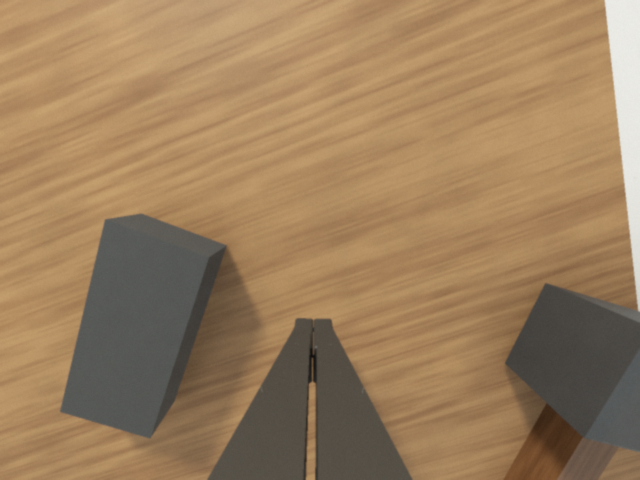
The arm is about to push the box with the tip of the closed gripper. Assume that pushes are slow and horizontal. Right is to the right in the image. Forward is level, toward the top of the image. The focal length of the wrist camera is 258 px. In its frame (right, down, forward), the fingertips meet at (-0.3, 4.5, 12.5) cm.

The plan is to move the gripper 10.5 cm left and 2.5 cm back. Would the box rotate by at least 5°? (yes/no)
yes

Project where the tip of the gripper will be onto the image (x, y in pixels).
(102, 381)

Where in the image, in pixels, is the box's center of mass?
(145, 326)

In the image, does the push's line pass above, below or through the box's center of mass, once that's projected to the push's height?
Below it
